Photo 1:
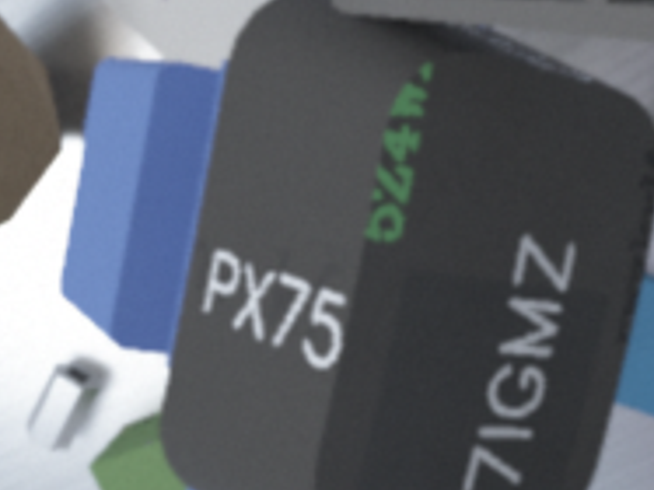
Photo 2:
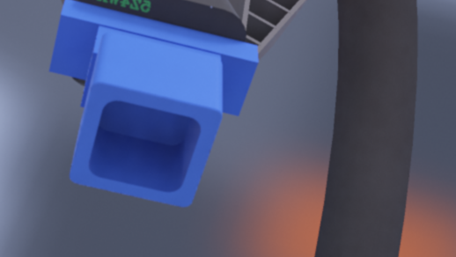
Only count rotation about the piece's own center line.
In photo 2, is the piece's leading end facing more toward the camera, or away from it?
toward
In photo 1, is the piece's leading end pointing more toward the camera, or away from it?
away
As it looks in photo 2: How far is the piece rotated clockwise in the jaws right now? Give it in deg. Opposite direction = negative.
-15.6
